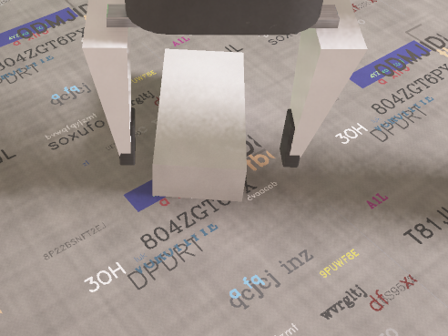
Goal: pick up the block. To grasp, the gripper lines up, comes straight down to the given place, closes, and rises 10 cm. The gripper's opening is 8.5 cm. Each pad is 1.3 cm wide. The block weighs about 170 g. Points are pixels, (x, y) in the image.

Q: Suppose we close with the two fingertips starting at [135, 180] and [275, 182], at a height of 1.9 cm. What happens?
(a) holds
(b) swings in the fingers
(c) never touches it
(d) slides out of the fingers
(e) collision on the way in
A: a
